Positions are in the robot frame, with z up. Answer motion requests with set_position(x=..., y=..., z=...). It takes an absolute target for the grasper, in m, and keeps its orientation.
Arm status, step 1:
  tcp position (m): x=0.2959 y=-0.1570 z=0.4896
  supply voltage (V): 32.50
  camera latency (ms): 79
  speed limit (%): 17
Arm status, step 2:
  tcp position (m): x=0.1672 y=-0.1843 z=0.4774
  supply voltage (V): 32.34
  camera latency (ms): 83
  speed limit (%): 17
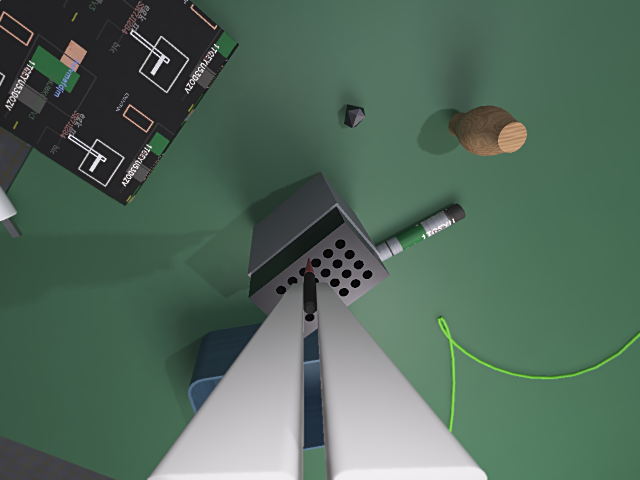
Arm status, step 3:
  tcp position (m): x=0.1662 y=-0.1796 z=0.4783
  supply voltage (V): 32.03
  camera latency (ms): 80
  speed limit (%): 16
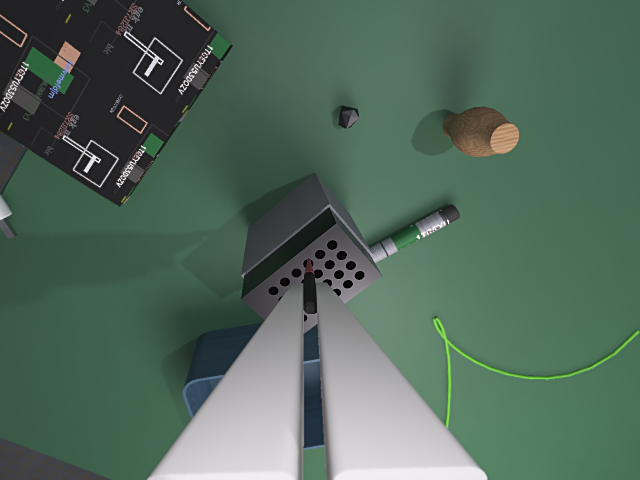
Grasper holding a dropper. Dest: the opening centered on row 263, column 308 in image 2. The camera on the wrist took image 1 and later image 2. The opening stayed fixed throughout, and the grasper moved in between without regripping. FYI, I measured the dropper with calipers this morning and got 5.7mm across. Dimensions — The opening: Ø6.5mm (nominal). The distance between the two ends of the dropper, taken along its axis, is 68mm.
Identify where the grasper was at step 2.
x=0.1672 y=-0.1843 z=0.4774
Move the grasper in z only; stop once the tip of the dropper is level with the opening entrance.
set_position(x=0.1662, y=-0.1796, z=0.4739)
